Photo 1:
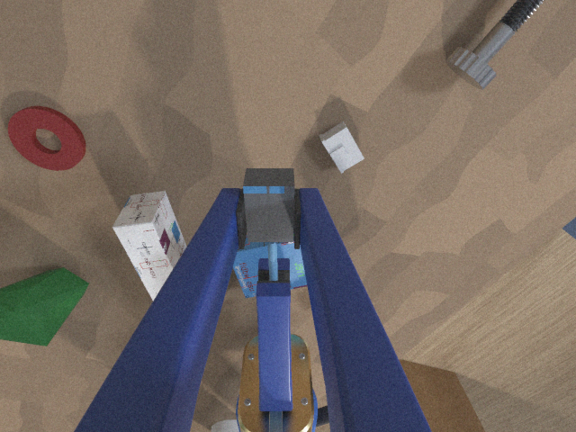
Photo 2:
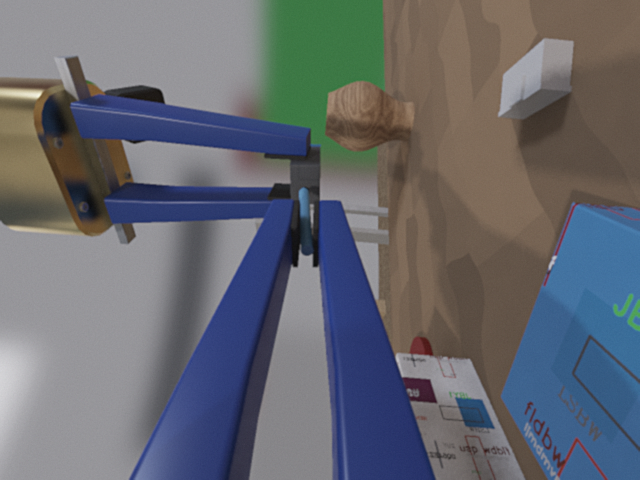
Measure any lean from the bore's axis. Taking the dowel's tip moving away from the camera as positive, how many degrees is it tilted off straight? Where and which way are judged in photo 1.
-4°
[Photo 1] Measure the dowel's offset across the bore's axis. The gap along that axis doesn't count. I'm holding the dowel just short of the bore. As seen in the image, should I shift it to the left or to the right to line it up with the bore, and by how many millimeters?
To the left, 3.6 mm
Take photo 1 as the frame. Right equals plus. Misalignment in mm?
3.6 mm
